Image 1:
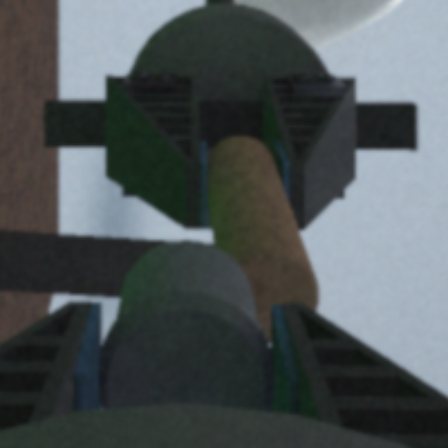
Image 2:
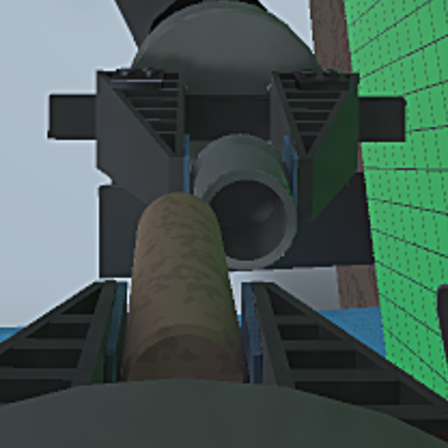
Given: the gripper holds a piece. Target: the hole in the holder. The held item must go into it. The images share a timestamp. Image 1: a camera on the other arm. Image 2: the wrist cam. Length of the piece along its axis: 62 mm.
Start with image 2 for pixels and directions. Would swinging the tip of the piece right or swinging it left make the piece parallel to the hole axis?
right
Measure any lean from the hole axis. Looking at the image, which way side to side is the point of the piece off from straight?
Left
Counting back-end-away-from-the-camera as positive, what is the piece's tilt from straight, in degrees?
-4 degrees
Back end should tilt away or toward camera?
away
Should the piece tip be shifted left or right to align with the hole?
right
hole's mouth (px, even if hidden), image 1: [186, 305]
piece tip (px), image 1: [270, 298]
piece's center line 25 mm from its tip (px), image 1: [255, 233]
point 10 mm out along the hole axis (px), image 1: [186, 279]
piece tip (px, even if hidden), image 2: [178, 233]
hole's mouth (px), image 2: [246, 220]
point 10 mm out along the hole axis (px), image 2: [250, 239]
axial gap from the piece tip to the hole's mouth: 4.7 mm
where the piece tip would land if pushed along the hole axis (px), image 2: [178, 224]
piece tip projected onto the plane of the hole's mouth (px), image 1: [273, 311]
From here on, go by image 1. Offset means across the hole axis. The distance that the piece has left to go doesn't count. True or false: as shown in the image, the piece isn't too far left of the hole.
True
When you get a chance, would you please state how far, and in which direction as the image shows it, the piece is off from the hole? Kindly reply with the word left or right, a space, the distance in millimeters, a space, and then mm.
right 15.8 mm
